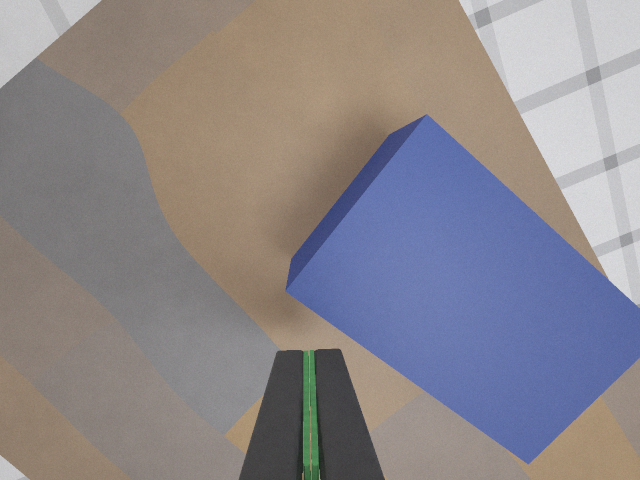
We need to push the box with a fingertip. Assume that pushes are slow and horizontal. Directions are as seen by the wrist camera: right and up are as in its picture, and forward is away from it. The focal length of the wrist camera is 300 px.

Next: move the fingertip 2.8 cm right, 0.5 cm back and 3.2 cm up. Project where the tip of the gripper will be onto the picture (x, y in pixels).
(394, 284)

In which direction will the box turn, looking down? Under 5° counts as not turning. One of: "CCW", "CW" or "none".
CW

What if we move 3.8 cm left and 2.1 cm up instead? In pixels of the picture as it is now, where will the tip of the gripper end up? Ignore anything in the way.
(199, 316)

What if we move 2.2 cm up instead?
(309, 312)

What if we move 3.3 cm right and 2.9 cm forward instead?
(387, 346)

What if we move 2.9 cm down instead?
(309, 459)

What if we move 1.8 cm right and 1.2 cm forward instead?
(357, 362)

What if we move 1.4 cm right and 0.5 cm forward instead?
(348, 369)

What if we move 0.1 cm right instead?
(312, 376)
